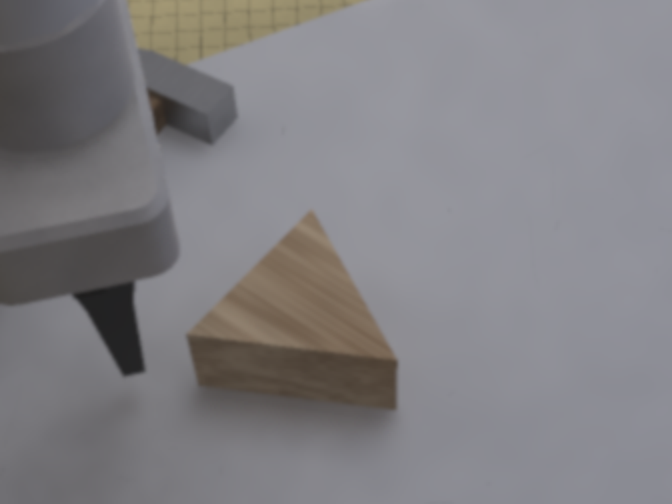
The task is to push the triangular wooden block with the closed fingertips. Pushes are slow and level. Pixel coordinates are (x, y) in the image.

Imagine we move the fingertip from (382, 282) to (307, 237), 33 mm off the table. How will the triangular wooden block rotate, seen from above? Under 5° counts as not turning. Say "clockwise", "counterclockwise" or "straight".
counterclockwise
